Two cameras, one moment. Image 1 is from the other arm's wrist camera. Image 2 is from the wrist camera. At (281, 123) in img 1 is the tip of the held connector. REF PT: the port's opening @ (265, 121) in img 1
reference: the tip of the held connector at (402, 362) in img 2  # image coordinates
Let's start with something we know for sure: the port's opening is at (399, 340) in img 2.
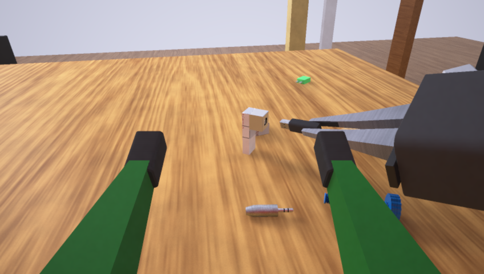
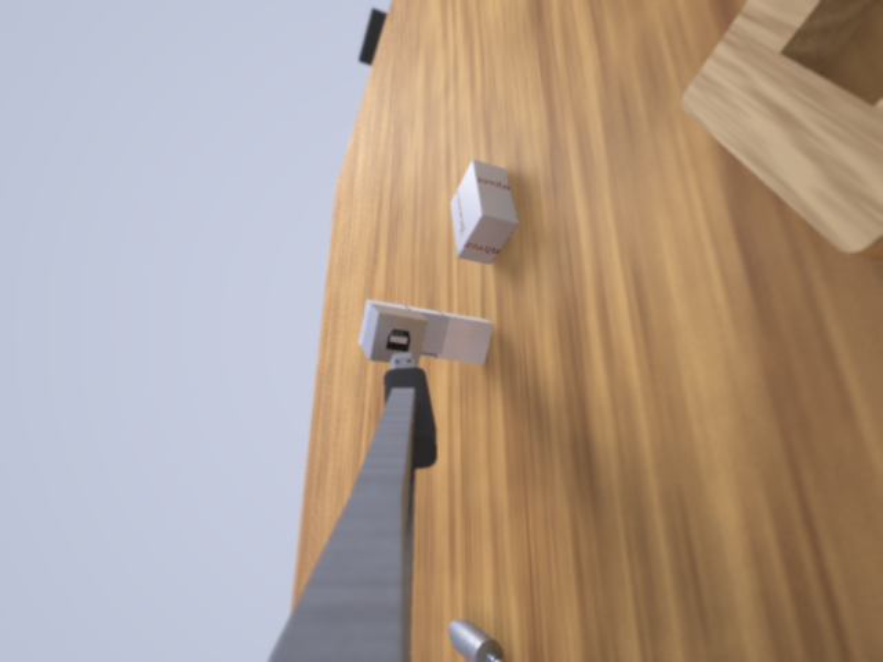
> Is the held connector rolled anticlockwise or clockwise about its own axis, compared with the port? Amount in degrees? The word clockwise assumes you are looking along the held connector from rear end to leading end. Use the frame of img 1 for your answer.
16 degrees anticlockwise

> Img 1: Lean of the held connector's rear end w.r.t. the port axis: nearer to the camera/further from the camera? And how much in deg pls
15 degrees nearer

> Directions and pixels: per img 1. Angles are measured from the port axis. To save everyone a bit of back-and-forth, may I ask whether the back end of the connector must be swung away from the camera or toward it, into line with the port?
Away

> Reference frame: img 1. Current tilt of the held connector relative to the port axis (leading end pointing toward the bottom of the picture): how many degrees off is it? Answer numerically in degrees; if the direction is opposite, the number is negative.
0

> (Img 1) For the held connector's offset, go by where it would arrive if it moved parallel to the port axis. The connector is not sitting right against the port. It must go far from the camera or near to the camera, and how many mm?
Far from the camera, by 4 mm.

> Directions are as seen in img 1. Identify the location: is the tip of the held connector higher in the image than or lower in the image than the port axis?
Higher

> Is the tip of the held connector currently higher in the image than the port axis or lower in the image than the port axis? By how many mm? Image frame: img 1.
1 mm higher

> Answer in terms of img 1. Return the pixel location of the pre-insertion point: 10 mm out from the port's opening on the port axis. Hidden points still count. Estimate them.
(274, 122)

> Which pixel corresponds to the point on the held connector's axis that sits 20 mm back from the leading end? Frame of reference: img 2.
(406, 397)

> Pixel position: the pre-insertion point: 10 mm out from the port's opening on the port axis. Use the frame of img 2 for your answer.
(405, 347)

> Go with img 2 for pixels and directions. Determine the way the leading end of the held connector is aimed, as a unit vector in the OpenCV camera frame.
[-0.15, -0.44, 0.89]

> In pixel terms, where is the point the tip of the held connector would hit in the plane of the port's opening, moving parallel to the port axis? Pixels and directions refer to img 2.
(390, 346)

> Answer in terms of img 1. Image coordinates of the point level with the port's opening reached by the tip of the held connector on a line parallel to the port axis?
(264, 119)
